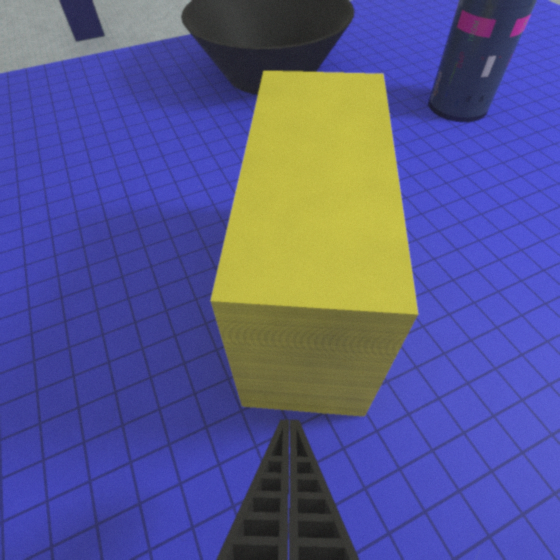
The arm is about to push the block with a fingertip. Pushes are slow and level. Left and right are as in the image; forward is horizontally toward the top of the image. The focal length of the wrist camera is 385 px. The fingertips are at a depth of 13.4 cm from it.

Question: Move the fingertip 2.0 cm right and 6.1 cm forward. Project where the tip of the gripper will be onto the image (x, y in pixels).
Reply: (332, 294)

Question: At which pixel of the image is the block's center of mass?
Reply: (313, 239)

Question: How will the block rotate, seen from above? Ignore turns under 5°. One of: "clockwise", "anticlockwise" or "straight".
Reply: anticlockwise

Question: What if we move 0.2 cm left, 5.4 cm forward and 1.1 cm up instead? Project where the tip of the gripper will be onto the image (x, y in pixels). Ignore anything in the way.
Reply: (283, 291)

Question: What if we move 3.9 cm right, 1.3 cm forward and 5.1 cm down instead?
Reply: (370, 437)
